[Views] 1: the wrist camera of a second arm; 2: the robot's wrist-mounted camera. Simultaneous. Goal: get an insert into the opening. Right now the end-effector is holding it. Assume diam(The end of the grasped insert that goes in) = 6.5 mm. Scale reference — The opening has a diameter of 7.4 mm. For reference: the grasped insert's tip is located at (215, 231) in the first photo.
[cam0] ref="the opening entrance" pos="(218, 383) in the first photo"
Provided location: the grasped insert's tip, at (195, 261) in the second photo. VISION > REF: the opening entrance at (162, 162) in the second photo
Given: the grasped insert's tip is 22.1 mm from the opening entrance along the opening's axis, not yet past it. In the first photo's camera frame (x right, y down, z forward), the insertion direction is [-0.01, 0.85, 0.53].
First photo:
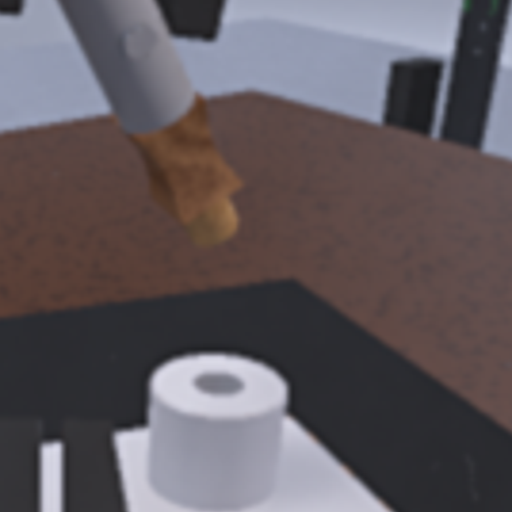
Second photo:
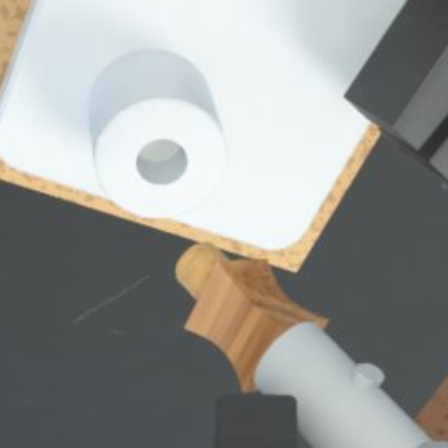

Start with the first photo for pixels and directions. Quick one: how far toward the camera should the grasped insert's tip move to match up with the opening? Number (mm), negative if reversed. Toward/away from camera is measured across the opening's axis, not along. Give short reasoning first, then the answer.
The first photo: leading end at (215, 231), opening at (218, 383)
The second photo: leading end at (195, 261), opening at (162, 162)
Let g be the gap along the axis, d the offset away from the first photo's camera, and s the offset to the right in the first photo
s ≈ -2.1 mm
In the first photo it looks 19.5 mm out along the axis: 0.89 g + 0.45 d = 19.5
In the second photo it looks 1.4 mm across the axis (right is positive): -0.88 d - 0.48 s = 1.4
Solving: g = 22.1 mm, d = -0.4 mm
So: -0.4

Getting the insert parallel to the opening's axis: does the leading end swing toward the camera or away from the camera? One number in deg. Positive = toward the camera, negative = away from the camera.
17

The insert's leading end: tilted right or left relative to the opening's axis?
Right
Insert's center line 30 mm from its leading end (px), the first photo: (115, 22)
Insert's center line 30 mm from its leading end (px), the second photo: (346, 419)
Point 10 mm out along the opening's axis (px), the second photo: (170, 201)
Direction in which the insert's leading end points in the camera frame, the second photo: [-0.61, -0.68, 0.42]
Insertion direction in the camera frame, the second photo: [-0.17, -0.70, 0.69]
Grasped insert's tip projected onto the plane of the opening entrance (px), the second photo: (174, 170)
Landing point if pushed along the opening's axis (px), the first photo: (203, 384)

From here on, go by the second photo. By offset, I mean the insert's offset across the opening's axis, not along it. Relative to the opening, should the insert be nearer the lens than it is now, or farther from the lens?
Nearer

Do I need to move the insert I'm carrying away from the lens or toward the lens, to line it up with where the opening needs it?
I need to move it toward the lens.
